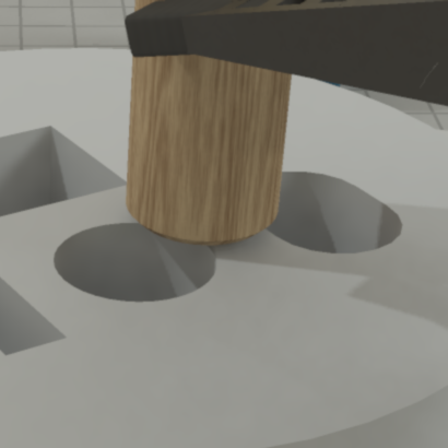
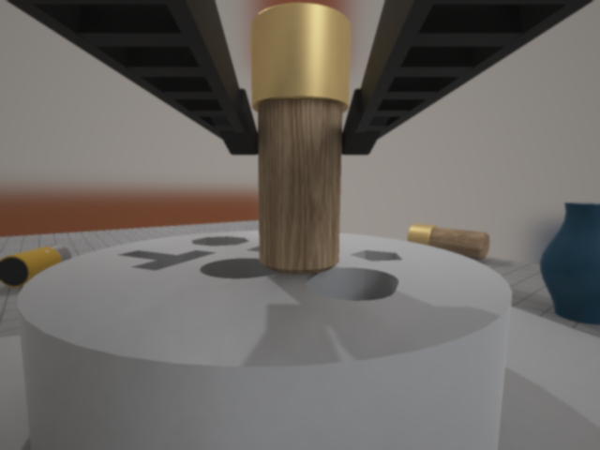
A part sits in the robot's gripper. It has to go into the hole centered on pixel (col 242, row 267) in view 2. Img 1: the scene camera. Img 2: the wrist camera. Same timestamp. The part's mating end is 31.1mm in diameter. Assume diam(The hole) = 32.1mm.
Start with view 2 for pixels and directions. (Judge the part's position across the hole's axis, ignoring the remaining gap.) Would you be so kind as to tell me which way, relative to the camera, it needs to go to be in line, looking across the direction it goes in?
Away from the camera
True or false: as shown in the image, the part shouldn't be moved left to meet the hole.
False
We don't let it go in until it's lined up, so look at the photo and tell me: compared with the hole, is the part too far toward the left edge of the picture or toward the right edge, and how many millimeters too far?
Toward the right edge, 22 mm
